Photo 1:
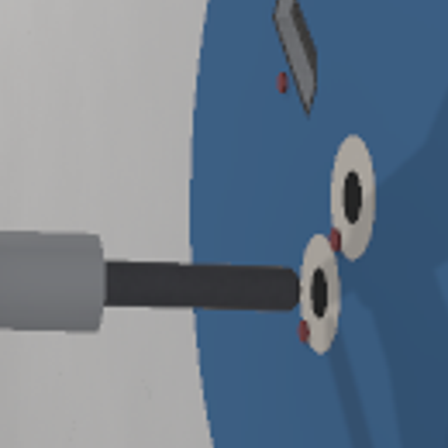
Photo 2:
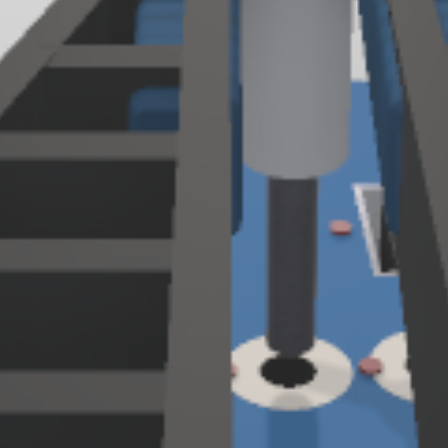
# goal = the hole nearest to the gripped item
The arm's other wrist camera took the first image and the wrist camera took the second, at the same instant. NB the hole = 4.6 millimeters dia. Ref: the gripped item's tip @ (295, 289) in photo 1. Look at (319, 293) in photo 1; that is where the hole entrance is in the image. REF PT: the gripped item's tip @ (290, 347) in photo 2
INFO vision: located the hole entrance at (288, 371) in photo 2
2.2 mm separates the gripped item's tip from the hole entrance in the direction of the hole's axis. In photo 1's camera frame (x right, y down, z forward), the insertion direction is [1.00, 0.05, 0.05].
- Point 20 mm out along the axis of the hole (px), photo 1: (97, 284)
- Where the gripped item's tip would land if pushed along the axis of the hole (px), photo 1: (319, 290)
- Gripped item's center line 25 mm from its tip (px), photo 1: (17, 280)
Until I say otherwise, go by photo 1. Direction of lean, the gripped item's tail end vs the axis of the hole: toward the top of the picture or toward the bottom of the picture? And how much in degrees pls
0°
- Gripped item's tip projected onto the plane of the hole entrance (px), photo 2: (290, 369)
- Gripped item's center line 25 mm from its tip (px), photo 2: (294, 70)
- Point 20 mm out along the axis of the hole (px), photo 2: (292, 152)
